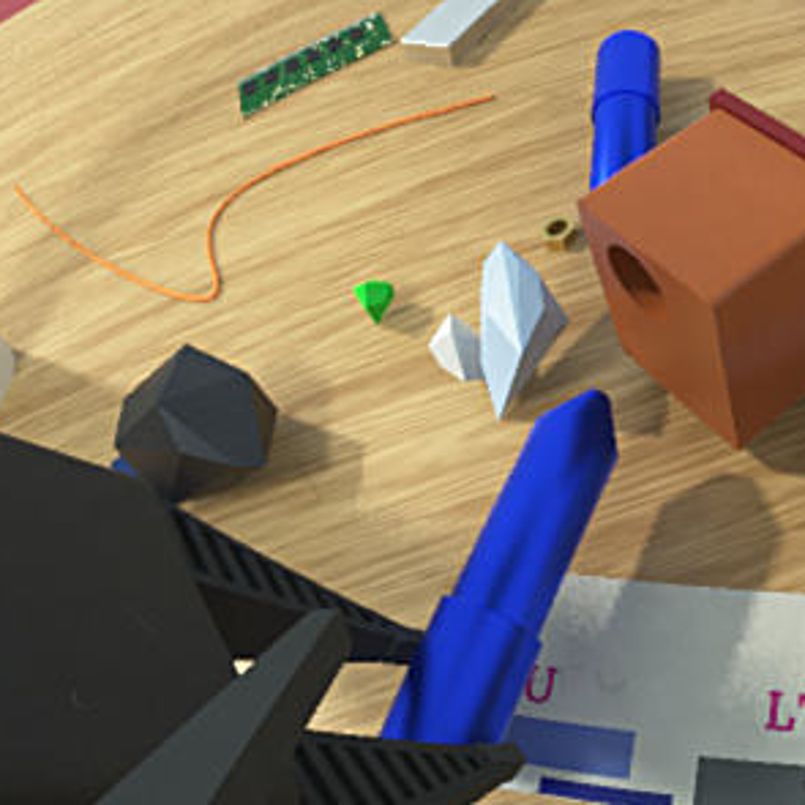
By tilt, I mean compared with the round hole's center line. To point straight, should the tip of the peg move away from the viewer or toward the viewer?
toward

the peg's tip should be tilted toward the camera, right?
yes

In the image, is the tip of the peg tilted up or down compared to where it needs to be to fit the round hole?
up

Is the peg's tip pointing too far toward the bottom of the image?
No

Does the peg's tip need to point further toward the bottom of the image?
Yes

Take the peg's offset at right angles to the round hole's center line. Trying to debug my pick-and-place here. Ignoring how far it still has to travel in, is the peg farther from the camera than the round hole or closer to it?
Farther

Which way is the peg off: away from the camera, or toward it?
away

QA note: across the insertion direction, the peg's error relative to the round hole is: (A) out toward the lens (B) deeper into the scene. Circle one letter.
B

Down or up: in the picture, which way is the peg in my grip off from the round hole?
down

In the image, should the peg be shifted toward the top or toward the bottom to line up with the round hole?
Toward the top

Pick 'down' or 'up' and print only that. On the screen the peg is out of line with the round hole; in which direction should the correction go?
up
